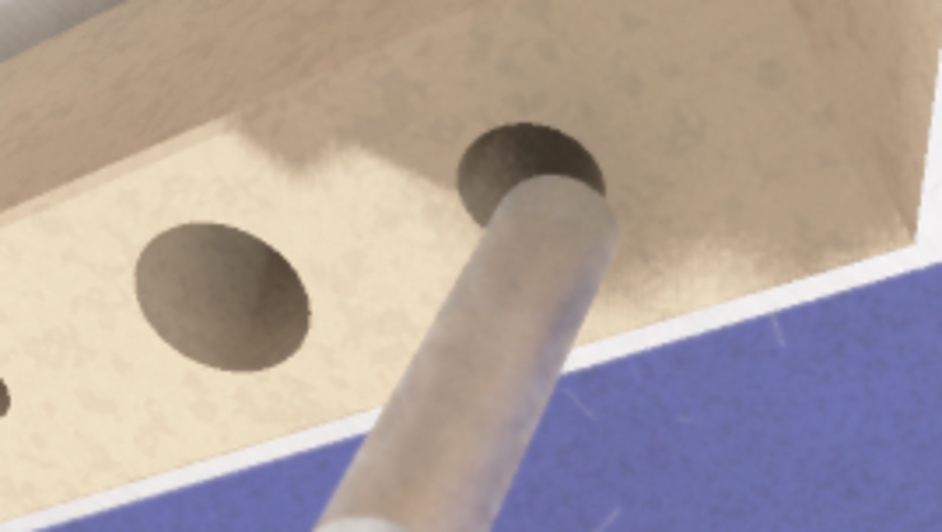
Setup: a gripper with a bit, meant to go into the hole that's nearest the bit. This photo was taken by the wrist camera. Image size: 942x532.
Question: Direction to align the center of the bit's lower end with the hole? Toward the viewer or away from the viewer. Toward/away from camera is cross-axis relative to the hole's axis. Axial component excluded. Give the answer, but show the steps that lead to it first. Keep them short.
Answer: Leading end at (558, 226), hole at (530, 186)
Gap along the axis ≈ 5.3 mm
Pushed straight in, it lands at (572, 185)
Its miss has a component of 14.1 px toward the viewer
Scale that way ≈ 11.14 px/mm
Offset = 14.1 / 11.14 = 1.3 mm
=> Away
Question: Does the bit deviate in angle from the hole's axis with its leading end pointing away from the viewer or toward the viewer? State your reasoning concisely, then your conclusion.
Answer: If it were straight, the bit would be seen about 36° from end-on
It's seen about 30° from end-on
Its back end leans 36 - 30 = 6° toward the viewer, so its leading end points away from the viewer
=> Away
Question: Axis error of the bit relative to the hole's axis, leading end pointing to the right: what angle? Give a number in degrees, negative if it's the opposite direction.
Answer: 4
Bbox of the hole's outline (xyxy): [457, 123, 605, 247]
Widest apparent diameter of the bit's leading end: 100 px
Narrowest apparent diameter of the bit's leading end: 86 px
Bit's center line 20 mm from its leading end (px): (487, 364)
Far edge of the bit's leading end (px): (543, 266)
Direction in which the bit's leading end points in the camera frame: [0.40, -0.53, 0.75]
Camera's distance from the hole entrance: 15.7 cm
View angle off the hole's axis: 35°
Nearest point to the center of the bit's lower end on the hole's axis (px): (515, 226)
